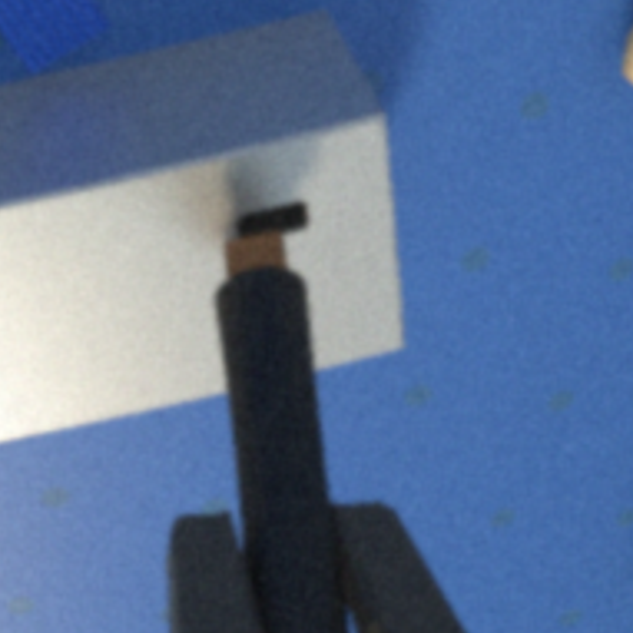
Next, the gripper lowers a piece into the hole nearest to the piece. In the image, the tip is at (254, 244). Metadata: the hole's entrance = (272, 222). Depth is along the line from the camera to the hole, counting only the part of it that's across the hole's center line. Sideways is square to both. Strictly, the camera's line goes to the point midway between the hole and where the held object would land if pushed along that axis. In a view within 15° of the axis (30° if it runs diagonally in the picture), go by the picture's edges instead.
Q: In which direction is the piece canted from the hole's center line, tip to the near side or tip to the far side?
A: Near side
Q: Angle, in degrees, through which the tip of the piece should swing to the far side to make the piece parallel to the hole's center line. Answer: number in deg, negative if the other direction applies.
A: 6
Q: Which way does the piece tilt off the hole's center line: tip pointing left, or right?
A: Right
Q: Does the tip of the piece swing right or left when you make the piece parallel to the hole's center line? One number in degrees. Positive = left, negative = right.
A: 9
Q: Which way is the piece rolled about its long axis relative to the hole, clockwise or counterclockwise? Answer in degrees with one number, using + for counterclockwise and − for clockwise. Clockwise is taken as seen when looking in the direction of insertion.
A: 3
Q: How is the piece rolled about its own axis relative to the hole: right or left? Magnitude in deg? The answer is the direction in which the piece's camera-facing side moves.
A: Left, 3°
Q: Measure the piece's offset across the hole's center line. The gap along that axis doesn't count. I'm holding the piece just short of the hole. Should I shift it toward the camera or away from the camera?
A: I should shift it toward the camera.
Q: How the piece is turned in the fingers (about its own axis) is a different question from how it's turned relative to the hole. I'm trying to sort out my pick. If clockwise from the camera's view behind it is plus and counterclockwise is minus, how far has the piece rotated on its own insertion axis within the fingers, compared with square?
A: -17°
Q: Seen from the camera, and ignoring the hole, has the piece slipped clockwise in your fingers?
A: No
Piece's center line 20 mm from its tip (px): (271, 385)
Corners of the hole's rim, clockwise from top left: (236, 217), (304, 201), (307, 226), (240, 243)
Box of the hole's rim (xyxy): [236, 201, 307, 243]
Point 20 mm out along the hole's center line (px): (317, 338)
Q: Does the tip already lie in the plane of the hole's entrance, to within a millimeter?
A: Yes
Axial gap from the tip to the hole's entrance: 0.0007 m
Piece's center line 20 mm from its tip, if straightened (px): (296, 361)
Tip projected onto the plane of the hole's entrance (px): (252, 240)
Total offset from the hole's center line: 0.0029 m
